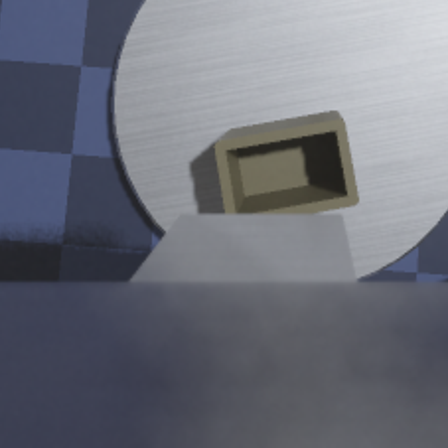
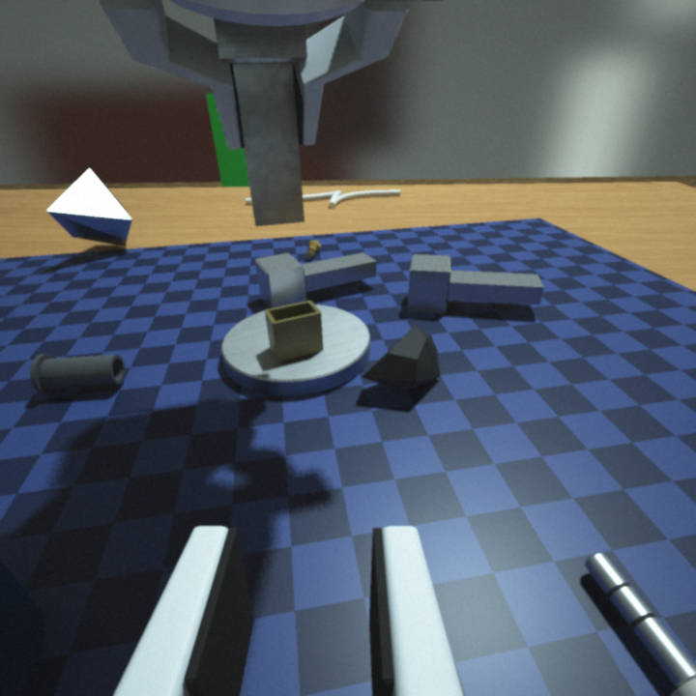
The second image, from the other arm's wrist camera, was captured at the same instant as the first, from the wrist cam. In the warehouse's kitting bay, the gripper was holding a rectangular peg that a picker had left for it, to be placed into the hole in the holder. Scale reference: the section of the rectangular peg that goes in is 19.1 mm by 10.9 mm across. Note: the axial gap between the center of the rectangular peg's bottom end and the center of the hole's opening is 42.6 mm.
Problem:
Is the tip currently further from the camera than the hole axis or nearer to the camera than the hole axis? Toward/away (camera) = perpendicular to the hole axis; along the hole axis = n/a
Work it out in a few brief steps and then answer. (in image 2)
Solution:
Tip at (279, 220), hole at (292, 311)
Gap along the axis ≈ 42.6 mm
Pushed straight in, it lands at (289, 315)
Its miss has a component of 3.5 px nearer to the camera
Scale that way ≈ 0.99 px/mm
Offset = 3.5 / 0.99 = 3.5 mm
Answer: Nearer
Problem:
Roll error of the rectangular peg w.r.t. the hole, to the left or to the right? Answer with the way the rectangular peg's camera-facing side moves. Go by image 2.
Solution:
Left
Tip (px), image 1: (261, 262)
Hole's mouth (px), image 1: (286, 173)
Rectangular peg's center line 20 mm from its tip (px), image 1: (248, 323)
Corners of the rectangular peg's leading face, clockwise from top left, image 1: (180, 214), (342, 214), (342, 310), (178, 310)
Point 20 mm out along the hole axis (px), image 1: (283, 195)
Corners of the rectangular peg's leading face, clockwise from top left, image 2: (254, 219), (300, 215), (304, 222), (255, 226)
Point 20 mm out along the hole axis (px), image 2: (288, 270)
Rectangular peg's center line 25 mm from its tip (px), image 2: (271, 152)
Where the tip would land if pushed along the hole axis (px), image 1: (275, 193)
